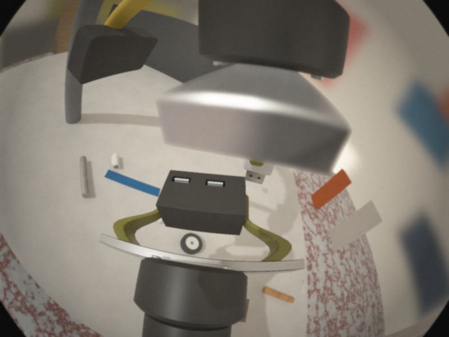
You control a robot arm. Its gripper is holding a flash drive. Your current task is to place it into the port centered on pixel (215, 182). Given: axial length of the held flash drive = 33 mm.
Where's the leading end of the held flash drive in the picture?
[253, 179]
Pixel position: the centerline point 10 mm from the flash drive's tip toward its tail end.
[256, 169]
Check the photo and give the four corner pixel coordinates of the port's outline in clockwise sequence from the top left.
[205, 179], [225, 180], [225, 186], [204, 185]
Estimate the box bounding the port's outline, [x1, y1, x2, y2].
[204, 179, 225, 186]
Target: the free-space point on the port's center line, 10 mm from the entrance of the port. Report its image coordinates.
[215, 171]
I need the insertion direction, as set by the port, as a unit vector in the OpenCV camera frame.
[-0.06, 0.74, 0.67]
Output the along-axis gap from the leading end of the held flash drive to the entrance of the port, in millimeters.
1.1
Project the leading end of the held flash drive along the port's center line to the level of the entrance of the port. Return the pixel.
[253, 181]
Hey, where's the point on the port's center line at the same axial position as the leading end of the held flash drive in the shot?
[215, 181]
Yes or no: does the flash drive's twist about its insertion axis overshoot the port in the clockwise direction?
Yes
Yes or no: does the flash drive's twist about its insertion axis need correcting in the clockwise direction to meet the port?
No
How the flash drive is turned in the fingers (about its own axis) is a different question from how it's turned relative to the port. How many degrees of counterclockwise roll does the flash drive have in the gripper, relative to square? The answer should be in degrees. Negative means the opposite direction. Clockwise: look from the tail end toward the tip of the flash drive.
0
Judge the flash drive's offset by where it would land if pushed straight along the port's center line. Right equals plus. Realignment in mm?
-24.2 mm
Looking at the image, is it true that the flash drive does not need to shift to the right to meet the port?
Yes
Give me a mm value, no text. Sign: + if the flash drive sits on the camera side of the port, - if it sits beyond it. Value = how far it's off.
-6.8
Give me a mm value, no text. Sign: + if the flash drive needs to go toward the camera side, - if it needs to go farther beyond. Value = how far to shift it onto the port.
6.8
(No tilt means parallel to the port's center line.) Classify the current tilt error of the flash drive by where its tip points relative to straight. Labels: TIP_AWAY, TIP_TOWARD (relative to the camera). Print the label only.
TIP_AWAY
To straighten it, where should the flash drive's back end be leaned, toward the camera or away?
It should be leaned away from the camera.
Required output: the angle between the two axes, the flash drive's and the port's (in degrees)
6
